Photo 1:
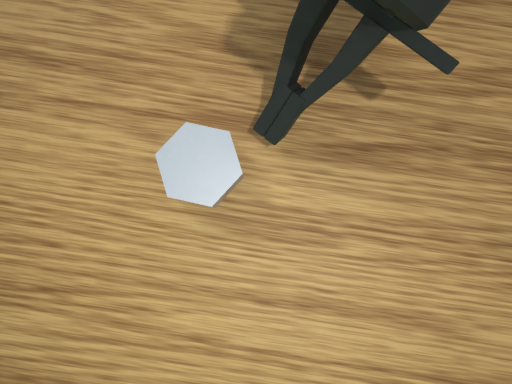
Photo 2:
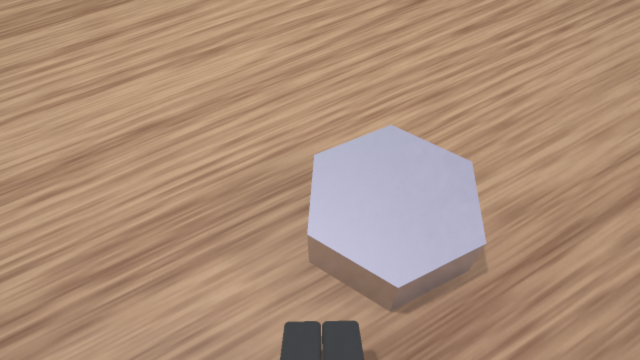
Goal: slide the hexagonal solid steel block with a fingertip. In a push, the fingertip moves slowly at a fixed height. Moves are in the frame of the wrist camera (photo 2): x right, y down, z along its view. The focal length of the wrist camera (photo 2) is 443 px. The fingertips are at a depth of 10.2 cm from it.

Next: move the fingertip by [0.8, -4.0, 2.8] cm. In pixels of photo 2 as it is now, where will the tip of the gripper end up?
[347, 185]

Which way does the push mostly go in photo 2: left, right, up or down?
up

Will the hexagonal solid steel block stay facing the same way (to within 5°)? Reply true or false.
false
